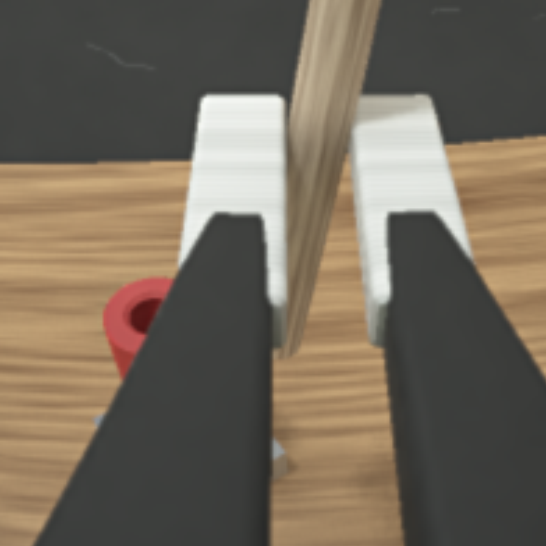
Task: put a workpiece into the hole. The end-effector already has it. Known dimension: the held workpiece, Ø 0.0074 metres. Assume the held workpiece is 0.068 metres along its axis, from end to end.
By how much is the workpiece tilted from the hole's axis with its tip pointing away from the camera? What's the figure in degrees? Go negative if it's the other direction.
-2
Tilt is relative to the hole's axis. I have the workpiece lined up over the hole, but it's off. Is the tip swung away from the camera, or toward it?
Toward the camera.
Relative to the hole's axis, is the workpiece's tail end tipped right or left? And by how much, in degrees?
12° right
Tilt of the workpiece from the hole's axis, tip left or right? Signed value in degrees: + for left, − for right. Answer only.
12
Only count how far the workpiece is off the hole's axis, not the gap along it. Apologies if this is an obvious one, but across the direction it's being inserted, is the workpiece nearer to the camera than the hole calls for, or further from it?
nearer
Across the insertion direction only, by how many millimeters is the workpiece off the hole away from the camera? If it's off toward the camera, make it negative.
-16.0 mm
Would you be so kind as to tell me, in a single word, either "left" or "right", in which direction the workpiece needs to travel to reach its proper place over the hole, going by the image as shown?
left
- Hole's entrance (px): (151, 312)
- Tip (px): (274, 339)
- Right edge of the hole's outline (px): (175, 309)
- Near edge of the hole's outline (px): (154, 331)
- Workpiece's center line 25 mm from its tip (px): (302, 208)
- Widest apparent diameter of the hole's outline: 48 px
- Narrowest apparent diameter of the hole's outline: 36 px
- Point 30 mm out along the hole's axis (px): (117, 175)
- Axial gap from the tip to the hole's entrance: 8.4 mm
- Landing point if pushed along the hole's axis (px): (278, 373)
